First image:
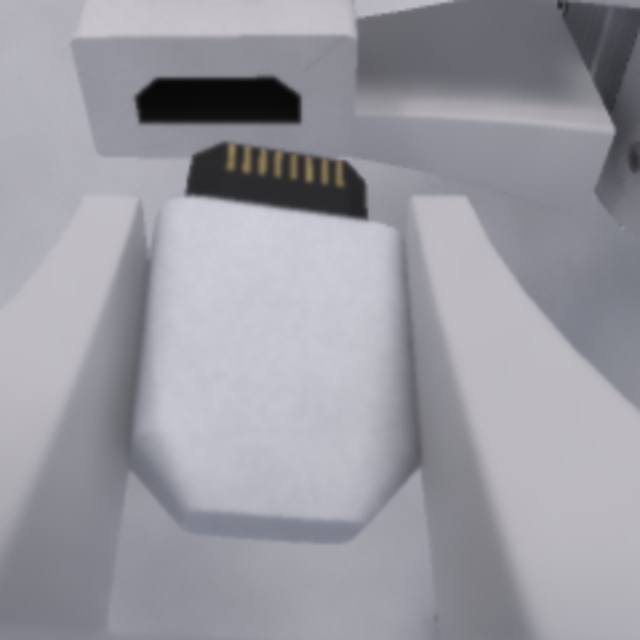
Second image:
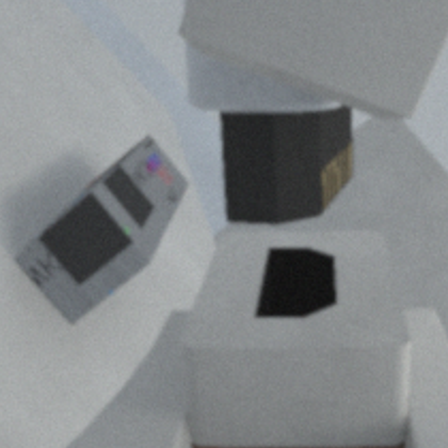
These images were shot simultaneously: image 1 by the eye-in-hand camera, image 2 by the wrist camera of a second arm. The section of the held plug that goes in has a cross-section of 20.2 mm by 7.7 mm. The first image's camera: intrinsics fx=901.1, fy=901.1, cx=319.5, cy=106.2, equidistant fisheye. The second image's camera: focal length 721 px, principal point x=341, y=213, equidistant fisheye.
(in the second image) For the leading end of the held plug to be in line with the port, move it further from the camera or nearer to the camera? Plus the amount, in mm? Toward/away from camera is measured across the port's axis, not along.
7.8 mm further
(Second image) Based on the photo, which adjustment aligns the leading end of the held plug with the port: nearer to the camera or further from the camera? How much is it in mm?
7.8 mm further
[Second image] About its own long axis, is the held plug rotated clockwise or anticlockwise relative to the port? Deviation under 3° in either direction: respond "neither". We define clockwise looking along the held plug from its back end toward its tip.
Clockwise
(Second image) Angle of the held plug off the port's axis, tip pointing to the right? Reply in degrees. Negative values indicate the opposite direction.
0.9
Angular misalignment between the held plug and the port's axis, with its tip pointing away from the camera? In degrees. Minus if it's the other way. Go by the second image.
-0.3
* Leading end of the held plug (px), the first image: x=278, y=171
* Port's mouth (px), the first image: x=217, y=101
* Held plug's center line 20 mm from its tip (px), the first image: x=275, y=324
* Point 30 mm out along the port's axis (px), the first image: x=200, y=309
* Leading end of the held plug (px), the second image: x=300, y=194
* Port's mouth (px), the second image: x=299, y=278
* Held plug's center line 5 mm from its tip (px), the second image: x=298, y=143
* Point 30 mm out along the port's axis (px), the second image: x=294, y=4
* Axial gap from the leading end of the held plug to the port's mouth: 11.8 mm
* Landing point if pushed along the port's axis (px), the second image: x=302, y=306
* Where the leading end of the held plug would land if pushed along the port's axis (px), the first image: x=280, y=97
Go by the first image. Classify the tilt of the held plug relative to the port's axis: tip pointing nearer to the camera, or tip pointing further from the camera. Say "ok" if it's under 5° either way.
ok
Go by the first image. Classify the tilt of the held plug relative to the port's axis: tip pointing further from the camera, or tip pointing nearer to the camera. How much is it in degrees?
0.9° nearer
